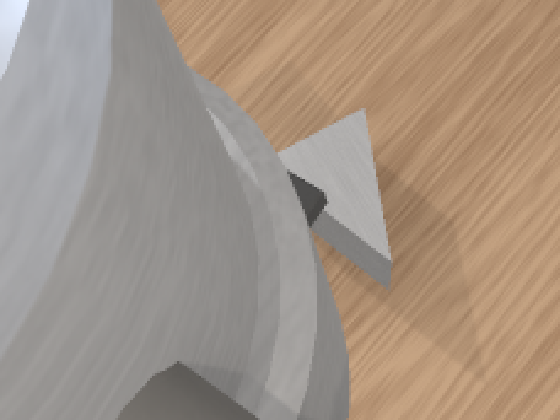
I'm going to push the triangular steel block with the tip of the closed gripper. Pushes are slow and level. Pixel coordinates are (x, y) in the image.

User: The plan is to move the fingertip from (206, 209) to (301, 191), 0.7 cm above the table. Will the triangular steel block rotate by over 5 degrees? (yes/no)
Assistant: yes
